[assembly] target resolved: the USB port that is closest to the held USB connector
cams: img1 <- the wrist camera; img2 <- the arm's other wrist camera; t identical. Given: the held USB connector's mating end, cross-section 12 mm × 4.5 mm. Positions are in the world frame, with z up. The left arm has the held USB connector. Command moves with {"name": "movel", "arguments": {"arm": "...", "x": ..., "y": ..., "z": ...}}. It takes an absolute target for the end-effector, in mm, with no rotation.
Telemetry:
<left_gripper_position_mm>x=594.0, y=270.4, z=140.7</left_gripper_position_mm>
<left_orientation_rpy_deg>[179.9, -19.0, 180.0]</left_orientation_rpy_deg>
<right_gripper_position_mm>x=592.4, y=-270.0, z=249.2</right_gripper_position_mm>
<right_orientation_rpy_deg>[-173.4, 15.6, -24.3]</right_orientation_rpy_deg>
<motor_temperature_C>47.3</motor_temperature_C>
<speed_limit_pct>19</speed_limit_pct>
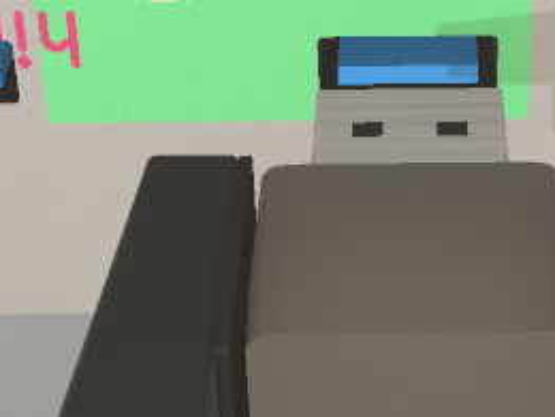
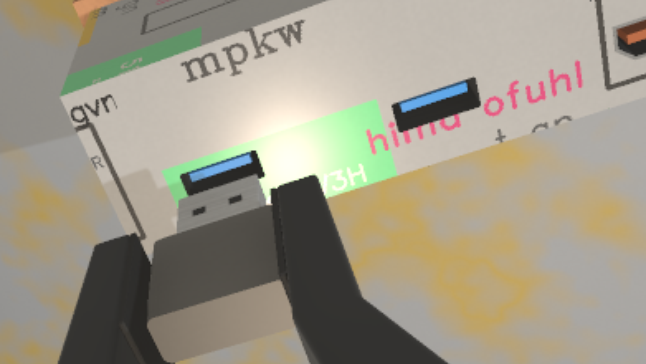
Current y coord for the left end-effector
270.4
